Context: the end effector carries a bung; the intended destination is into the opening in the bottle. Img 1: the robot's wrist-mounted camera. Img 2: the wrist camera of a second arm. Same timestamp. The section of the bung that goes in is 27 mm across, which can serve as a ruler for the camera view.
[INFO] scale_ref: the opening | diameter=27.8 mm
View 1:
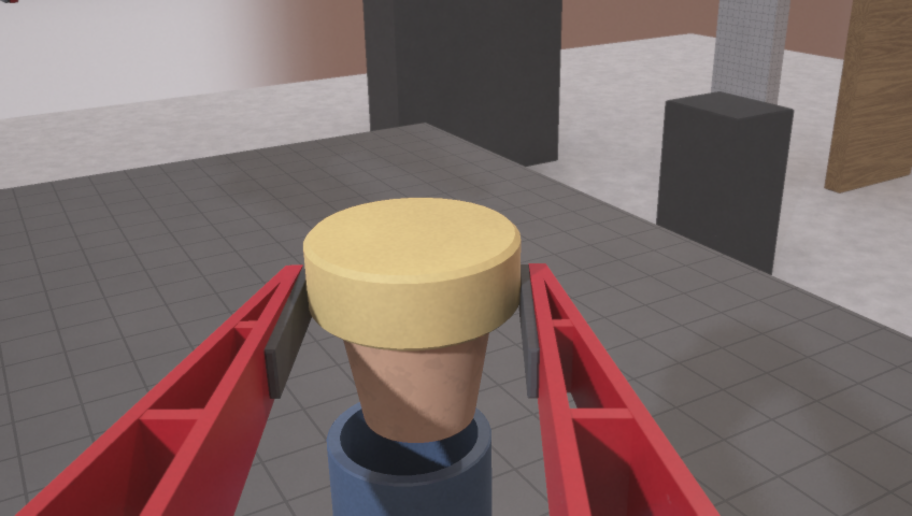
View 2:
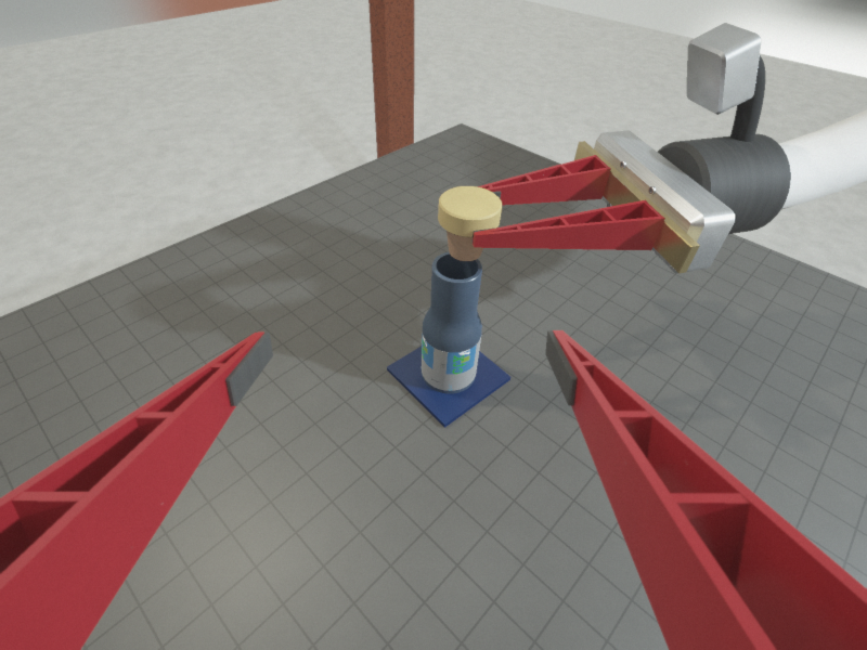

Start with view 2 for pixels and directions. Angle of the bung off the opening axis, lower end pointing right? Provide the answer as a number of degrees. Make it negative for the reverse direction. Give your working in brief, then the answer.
Lower end at (465, 251)
30 mm back along its center line: (469, 210)
If it were straight, that would be at (469, 210)
The difference has a component of 0.4 px right
At about 1.65 px/mm, that's 0.4 / 1.65 = 0.2 mm
Its top leans asin(0.2 / 30) = 0° that way
Answer: 0
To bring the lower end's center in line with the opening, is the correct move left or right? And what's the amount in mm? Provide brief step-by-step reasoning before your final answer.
Lower end at (465, 251), opening at (457, 266)
Gap along the axis ≈ 9.1 mm
Pushed straight in, it lands at (464, 262)
Its miss has a component of 6.6 px right
Scale that way ≈ 1.52 px/mm
Offset = 6.6 / 1.52 = 4.3 mm
Answer: Left, 4.3 mm
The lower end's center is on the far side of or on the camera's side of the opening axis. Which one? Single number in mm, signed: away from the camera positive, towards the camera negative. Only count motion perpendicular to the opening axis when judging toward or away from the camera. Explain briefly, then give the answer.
View 2: lower end at (465, 251), opening at (457, 266)
View 1: lower end at (419, 409), opening at (409, 432)
Let g be the gap along the axis, d the offset away from view 2's camera, and s the offset to the right in view 2
s ≈ 4.4 mm
In view 2 it looks 9.9 mm out along the axis: 0.79 g + 0.61 d - 0.01 s = 9.9
In view 1 it looks 2.2 mm across the axis (right is positive): 0.9 d - 0.44 s = 2.2
Solving: g = 9.0 mm, d = 4.6 mm
Answer: +4.6
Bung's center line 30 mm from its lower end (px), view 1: (413, 266)
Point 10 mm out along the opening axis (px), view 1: (407, 389)
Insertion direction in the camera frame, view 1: [0.02, 0.92, 0.39]
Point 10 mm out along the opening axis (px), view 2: (458, 253)
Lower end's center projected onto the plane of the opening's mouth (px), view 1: (421, 449)
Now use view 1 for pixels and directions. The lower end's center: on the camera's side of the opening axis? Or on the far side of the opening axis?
Camera's side
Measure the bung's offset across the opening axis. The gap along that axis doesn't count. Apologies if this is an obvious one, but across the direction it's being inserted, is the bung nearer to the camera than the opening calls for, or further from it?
nearer
